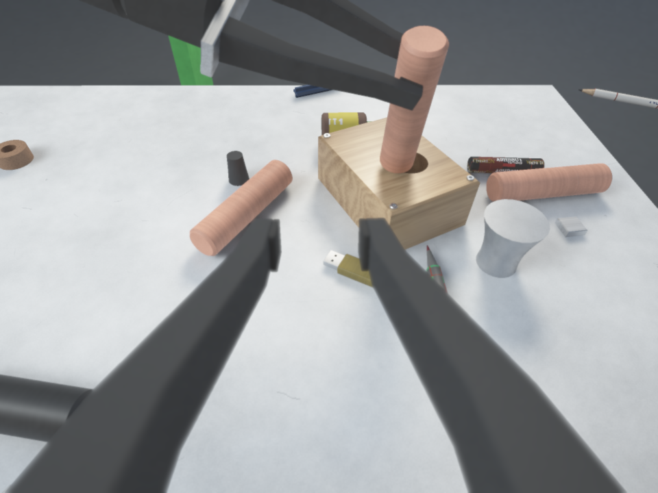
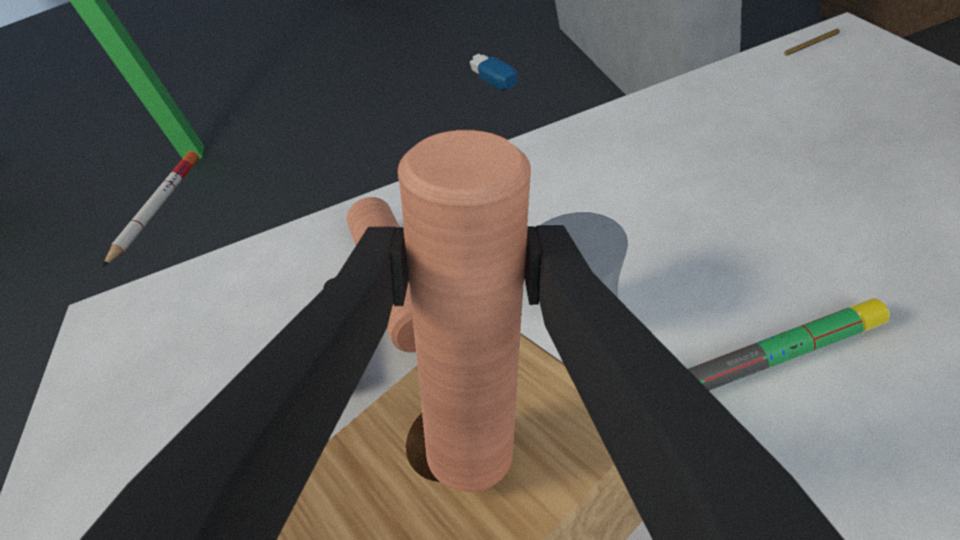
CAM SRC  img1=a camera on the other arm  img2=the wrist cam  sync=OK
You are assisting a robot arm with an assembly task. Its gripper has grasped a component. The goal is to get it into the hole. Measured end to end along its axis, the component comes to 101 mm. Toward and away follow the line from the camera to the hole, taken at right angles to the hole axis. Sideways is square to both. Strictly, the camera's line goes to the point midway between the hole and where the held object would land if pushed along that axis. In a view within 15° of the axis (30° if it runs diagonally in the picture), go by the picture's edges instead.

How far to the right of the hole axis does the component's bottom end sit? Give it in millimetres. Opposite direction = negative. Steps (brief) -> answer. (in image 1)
Leading end at (396, 161), hole at (408, 161)
Gap along the axis ≈ 3.9 mm
Pushed straight in, it lands at (395, 165)
Its miss has a component of 12.5 px to the left
Scale that way ≈ 1.34 px/mm
Offset = 12.5 / 1.34 = 9.3 mm
Answer: -9.3
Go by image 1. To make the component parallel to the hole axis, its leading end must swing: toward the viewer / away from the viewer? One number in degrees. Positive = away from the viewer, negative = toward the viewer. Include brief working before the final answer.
If it were straight, the component would be seen about 55° from end-on
It's seen about 40° from end-on
Its rear end leans 55 - 40 = 15° toward the viewer, so its leading end points away from the viewer
Answer: -15
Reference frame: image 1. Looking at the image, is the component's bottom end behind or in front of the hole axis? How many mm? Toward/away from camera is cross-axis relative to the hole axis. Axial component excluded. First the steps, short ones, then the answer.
Image 1: leading end at (396, 161), hole at (408, 161)
Image 2: leading end at (469, 455), hole at (450, 437)
Let g be the gap along the axis, d the offset away from image 1's camera, and s the offset to the right in image 1
s ≈ -9.4 mm
In image 1 it looks -1.2 mm out along the axis: 0.82 g + 0.57 d + 0.01 s = -1.2
In image 2 it looks 2.3 mm across the axis (right is positive): -0.89 d + 0.46 s = 2.3
Solving: g = 3.8 mm, d = -7.4 mm
Answer: In front, 7.4 mm
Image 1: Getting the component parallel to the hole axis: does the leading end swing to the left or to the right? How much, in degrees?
Right, 3°
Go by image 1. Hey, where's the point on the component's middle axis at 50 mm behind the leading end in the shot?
(408, 110)
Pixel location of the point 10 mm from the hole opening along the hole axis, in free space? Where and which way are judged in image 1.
(410, 150)
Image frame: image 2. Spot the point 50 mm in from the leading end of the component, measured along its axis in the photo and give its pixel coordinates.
(467, 340)
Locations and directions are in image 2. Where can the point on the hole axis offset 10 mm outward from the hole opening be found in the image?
(440, 420)
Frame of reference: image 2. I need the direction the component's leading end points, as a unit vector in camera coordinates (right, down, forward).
[0.00, 0.75, 0.66]
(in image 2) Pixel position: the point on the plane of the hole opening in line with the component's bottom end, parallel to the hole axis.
(473, 461)
